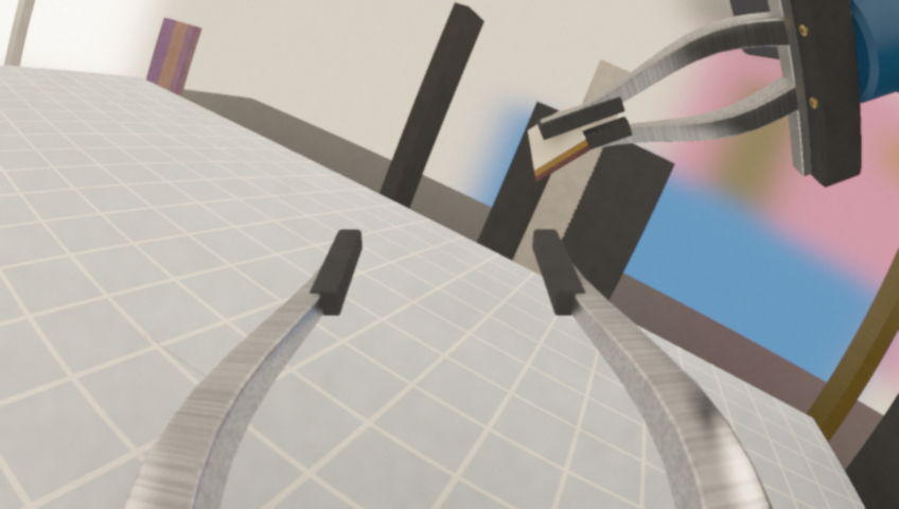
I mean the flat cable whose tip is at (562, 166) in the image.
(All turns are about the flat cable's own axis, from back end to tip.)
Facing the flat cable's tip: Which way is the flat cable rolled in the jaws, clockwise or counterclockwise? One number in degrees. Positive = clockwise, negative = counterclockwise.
-13

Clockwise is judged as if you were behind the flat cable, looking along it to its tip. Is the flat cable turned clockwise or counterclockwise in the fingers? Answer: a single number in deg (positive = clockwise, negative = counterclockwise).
13

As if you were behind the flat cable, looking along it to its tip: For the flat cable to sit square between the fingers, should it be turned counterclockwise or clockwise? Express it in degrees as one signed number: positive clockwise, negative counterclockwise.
-13

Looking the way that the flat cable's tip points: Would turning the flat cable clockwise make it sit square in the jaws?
no
